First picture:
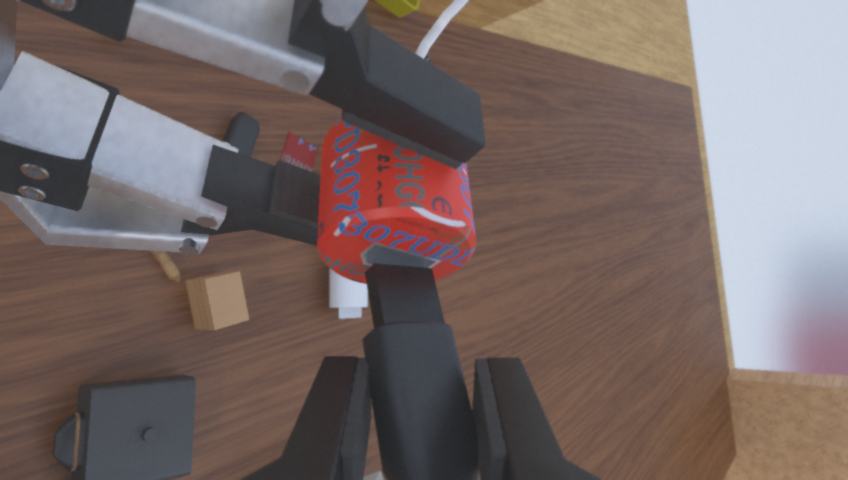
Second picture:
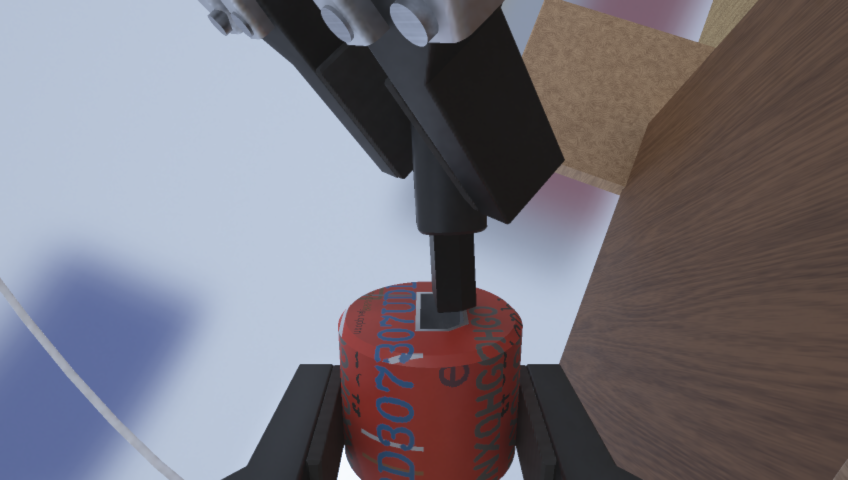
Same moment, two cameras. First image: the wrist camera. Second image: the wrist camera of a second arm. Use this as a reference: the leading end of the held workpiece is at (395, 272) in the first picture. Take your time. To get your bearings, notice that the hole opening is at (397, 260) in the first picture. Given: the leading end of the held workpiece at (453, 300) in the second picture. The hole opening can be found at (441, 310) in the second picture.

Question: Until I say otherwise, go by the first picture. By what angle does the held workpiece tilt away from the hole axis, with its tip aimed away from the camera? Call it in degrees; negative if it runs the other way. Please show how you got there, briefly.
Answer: Tip at (395, 272)
30 mm back along its center line: (423, 411)
If it were straight, that would be at (401, 413)
The difference has a component of 1.0 px away from the camera
At about 1.13 px/mm, that's 1.0 / 1.13 = 0.9 mm
Its rear end leans asin(0.9 / 30) = 2° that way, so its tip points towards the camera
Final answer: -2
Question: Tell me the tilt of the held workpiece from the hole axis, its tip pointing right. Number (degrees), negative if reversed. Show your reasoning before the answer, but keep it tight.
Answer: Tip at (395, 272)
30 mm back along its center line: (423, 411)
If it were straight, that would be at (401, 413)
The difference has a component of 22.3 px right
At about 5.2 px/mm, that's 22.3 / 5.2 = 4.3 mm
Its rear end leans asin(4.3 / 30) = 8° that way, so its tip points left
Final answer: -8
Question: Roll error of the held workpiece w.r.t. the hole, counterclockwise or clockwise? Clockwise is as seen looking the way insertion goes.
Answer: Counterclockwise
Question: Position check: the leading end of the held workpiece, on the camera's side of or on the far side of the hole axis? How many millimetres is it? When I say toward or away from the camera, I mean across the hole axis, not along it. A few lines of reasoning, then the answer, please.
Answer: The first picture: tip at (395, 272), hole at (397, 260)
The second picture: tip at (453, 300), hole at (441, 310)
Let g be the gap along the axis, d the offset away from the first picture's camera, and s the offset to the right in the first picture
s ≈ -0.4 mm
In the first picture it looks 2.5 mm out along the axis: 0.89 g + 0.46 d = 2.5
In the second picture it looks 2.3 mm across the axis (right is positive): 0.82 d - 0.58 s = 2.3
Solving: g = 1.5 mm, d = 2.5 mm
Final answer: 2.5 mm to the far side
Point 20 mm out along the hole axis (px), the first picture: (400, 350)
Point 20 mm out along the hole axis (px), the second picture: (442, 205)
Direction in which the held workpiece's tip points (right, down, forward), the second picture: [0.05, 0.98, 0.17]
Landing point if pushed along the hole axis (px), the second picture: (453, 307)
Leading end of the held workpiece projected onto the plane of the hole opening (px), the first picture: (395, 266)
